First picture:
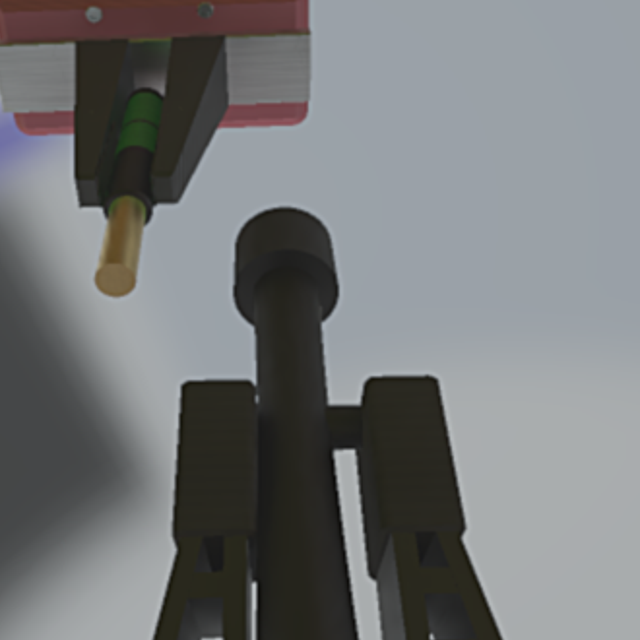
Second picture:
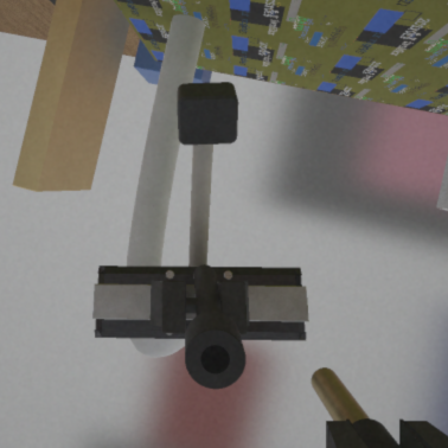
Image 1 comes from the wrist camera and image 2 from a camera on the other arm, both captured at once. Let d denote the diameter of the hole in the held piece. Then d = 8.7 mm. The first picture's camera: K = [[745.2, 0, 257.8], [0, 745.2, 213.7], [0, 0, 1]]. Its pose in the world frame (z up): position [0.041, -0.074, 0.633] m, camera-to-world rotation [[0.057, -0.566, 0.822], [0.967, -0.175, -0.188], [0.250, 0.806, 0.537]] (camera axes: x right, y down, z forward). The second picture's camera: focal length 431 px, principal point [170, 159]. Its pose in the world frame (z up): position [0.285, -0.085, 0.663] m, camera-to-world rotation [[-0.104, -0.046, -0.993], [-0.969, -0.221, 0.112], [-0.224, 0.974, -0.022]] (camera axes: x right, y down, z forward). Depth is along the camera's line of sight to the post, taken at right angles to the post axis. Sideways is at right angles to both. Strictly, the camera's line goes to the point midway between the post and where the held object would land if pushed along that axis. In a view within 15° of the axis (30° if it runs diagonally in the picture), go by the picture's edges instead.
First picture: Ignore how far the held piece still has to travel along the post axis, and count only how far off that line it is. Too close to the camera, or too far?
Too close.
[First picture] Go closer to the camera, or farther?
Farther.
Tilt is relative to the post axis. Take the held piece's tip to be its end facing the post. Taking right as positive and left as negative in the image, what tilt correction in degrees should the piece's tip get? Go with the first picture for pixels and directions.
-3°
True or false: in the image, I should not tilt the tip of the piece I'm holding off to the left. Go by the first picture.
False
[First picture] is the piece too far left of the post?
no
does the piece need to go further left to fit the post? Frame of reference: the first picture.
yes
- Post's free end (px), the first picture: [115, 280]
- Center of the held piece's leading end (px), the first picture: [283, 247]
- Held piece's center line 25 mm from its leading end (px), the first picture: [288, 333]
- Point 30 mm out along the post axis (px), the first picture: [95, 391]
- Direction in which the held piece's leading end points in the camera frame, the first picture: [0.00, -0.51, 0.86]
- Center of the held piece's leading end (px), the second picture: [215, 359]
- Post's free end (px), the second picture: [324, 380]
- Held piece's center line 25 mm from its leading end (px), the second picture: [211, 325]
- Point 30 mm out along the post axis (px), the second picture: [294, 337]
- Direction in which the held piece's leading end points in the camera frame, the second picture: [-0.04, 0.02, -1.00]
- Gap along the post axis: 1 mm
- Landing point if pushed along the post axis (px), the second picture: [215, 361]
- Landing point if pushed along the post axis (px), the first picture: [282, 244]
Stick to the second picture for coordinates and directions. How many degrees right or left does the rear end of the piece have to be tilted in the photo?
3° left.
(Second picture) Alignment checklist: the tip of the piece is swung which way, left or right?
left
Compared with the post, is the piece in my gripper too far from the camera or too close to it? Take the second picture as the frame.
It's too close to the camera.
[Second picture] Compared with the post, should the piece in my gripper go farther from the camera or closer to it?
It should go farther from the camera.
